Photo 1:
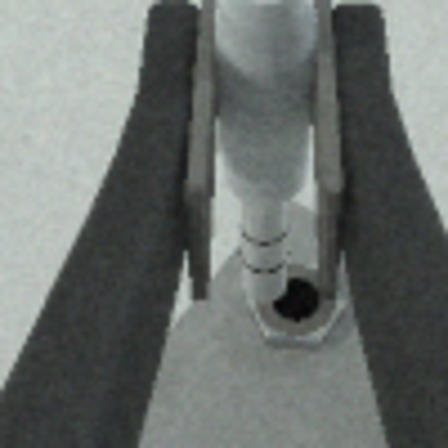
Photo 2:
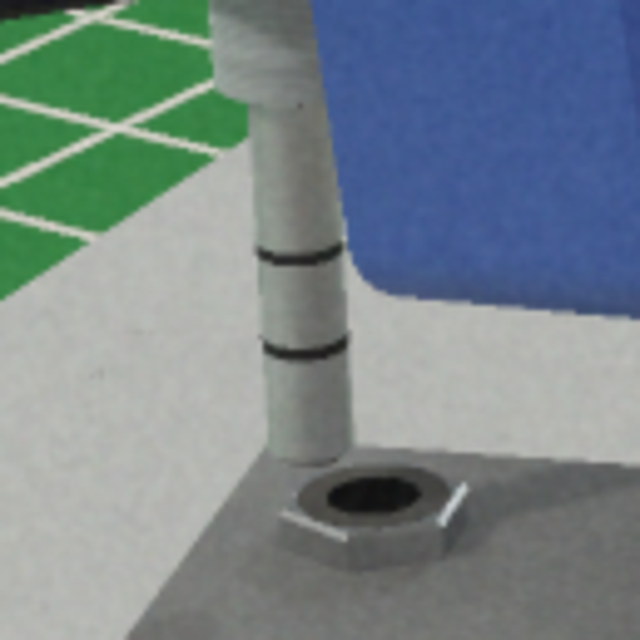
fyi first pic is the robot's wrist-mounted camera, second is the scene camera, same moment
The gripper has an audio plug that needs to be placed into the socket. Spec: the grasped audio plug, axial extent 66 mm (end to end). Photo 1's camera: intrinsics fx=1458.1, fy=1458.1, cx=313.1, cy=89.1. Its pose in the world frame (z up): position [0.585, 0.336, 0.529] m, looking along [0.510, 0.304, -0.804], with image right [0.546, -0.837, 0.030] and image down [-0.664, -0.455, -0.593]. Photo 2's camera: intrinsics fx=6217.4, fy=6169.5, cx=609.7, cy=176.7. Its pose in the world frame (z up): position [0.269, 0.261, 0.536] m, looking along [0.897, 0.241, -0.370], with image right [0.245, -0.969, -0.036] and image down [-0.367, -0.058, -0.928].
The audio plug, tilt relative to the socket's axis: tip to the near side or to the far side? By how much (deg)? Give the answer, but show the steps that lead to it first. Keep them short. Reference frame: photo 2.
If it were straight, the audio plug would be seen about 66° from end-on
It's seen about 66° from end-on
Its upper end leans 66 - 66 = 0°
So: 0°
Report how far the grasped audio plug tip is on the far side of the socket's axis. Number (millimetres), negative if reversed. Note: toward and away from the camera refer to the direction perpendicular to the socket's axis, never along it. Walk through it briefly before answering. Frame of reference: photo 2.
Photo 2: tip at (312, 455), socket at (373, 496)
Photo 1: tip at (264, 285), socket at (296, 299)
Let g be the gap along the axis, d the offset away from photo 2's camera, and s the offset to the right in photo 2
s ≈ -4.4 mm
In photo 2 it looks 3.3 mm out along the axis: 0.91 g + 0.42 d = 3.3
In photo 1 it looks 1.7 mm out along the axis: 0.47 g + 0.86 d - 0.21 s = 1.7
Solving: g = 4.3 mm, d = -1.4 mm
So: -1.4
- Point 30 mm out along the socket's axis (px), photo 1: (301, 185)
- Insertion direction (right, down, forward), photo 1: [-0.03, 0.59, 0.80]
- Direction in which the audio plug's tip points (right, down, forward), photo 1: [-0.03, 0.59, 0.80]
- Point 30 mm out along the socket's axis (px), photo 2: (353, 122)
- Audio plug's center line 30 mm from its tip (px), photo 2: (289, 77)
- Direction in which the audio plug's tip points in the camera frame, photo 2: [0.04, 0.93, 0.37]
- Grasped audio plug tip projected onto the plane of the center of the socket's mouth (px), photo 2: (315, 507)
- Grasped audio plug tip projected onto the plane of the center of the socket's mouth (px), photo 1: (264, 300)
